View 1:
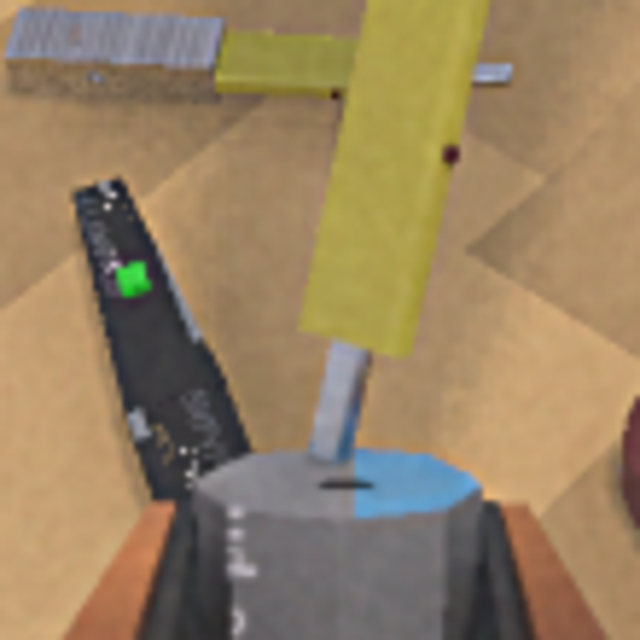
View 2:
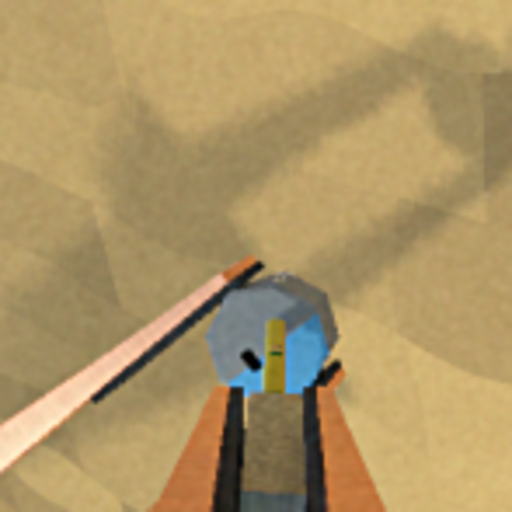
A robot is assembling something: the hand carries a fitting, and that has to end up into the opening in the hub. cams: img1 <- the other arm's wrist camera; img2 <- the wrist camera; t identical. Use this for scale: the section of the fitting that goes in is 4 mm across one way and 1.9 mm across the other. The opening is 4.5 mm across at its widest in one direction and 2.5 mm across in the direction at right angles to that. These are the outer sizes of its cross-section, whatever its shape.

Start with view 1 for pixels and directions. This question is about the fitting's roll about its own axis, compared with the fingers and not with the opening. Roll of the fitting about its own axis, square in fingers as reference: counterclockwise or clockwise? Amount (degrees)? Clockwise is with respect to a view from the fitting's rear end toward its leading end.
Can't tell exactly from this view: probably between 30.0° clockwise and 11.0° counterclockwise. I'd look again from closer, or from another side.
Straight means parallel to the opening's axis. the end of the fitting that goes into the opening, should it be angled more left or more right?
right
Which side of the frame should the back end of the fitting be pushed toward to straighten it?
Left
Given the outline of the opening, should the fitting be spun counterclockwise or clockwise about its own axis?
Counterclockwise
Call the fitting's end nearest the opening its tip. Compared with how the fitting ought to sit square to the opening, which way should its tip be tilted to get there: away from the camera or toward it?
Away from the camera
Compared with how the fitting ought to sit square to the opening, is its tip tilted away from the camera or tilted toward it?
Toward it
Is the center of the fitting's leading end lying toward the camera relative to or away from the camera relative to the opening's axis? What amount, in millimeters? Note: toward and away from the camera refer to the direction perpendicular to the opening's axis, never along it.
Away, 7.3 mm
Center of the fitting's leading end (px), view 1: [328, 457]
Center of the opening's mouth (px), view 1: [345, 484]
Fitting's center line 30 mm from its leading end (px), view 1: [405, 104]
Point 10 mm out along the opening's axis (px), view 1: [345, 363]
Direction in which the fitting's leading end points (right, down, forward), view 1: [-0.21, 0.95, 0.21]
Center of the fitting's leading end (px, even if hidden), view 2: [274, 332]
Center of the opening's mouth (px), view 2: [251, 360]
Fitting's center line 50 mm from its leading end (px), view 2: [272, 436]
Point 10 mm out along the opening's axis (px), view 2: [240, 371]
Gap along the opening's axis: 0.7 mm
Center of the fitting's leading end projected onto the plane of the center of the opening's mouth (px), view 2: [275, 331]
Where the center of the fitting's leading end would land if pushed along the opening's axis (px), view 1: [328, 465]
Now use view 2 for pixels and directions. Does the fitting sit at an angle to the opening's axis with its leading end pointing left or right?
Left
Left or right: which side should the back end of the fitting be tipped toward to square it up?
Left
